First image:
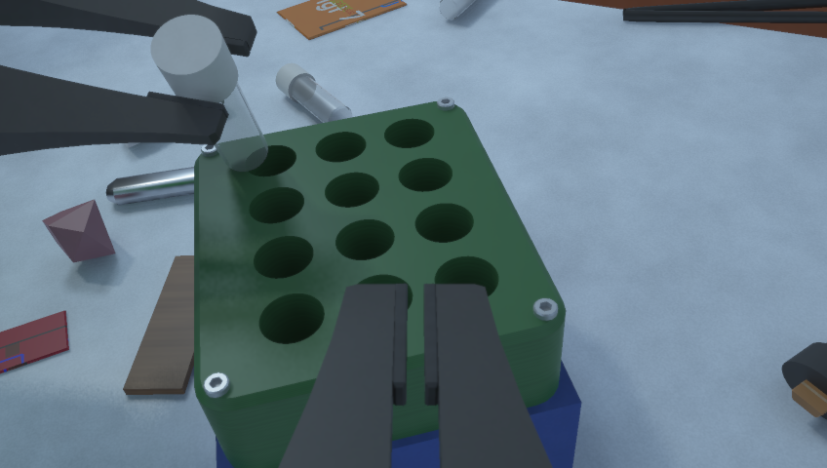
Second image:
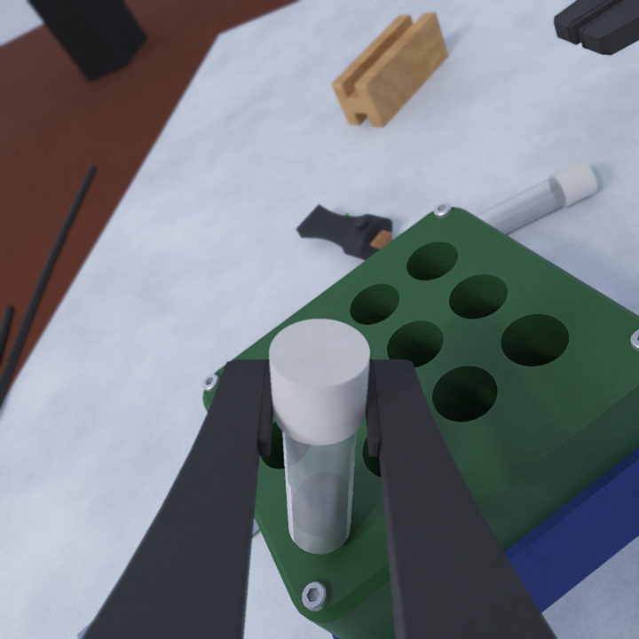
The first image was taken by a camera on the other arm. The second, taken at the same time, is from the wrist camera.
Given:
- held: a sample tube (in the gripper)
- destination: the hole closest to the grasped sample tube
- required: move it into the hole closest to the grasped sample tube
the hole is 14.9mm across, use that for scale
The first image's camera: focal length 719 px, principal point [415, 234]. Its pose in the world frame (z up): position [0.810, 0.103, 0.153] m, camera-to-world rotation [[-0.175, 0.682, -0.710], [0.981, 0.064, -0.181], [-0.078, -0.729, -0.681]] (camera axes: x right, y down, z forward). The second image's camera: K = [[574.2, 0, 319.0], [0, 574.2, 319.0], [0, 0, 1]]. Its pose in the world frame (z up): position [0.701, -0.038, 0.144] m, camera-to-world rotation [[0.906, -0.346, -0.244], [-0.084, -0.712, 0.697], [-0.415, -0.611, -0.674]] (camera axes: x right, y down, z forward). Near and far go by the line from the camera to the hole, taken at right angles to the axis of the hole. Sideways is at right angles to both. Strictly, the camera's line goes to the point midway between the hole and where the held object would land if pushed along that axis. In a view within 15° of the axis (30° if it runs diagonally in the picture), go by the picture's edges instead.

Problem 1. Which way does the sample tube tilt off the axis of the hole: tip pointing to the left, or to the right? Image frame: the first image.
Right
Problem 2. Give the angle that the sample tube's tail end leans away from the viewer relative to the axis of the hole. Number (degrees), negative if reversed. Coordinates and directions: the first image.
-25.2
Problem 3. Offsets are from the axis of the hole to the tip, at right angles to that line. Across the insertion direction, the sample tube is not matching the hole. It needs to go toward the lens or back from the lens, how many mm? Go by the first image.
Toward the lens, 3 mm.
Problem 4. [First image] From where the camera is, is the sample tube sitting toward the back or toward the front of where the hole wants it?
back
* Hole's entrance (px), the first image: [270, 160]
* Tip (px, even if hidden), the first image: [245, 152]
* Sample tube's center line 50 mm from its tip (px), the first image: [187, 47]
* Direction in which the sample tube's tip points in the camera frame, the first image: [0.04, 0.36, 0.93]
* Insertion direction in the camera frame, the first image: [0.08, 0.73, 0.68]
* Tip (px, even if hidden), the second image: [319, 527]
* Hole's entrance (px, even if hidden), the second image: [320, 502]
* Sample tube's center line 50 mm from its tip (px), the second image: [319, 355]
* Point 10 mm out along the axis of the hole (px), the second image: [301, 484]
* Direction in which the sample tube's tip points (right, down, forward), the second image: [0.00, 0.77, 0.63]
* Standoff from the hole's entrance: 3 mm
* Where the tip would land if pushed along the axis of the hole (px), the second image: [324, 531]
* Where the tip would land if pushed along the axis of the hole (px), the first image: [248, 159]
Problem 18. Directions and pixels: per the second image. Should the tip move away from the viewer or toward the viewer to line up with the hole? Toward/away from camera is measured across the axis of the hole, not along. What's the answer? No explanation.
Away
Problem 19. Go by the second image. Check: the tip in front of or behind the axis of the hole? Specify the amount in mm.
In front, 6 mm
